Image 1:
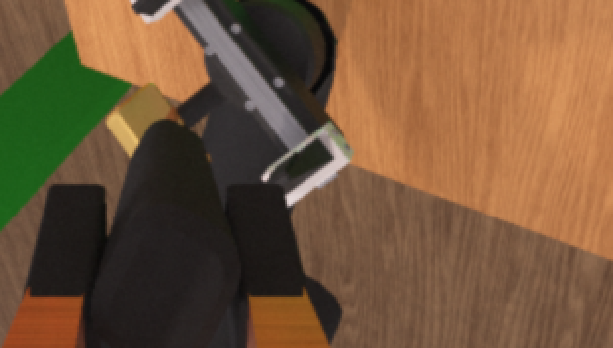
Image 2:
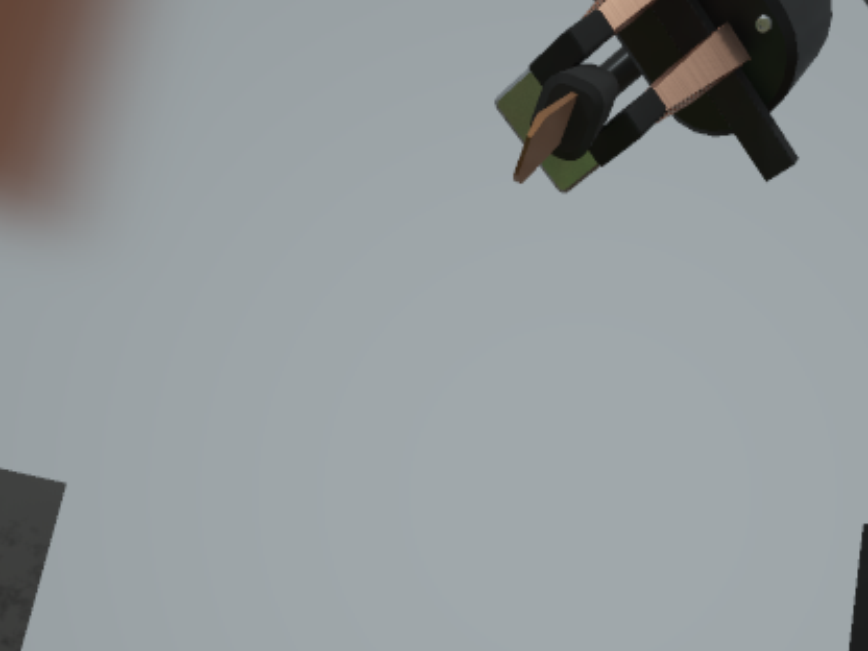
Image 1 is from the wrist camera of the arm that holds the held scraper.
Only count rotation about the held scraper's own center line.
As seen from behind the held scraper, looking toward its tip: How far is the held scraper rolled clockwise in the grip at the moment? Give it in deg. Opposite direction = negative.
30
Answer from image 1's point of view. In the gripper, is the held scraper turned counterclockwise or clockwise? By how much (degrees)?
Clockwise, 30°
